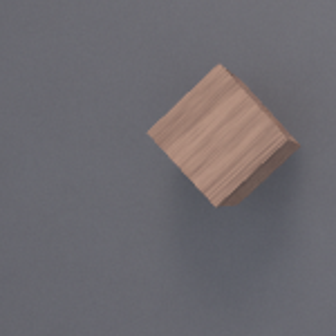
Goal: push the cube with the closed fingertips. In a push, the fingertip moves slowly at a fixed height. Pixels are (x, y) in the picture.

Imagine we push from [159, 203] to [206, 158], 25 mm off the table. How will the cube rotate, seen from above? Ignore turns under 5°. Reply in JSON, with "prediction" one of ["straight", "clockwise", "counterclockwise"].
{"prediction": "straight"}
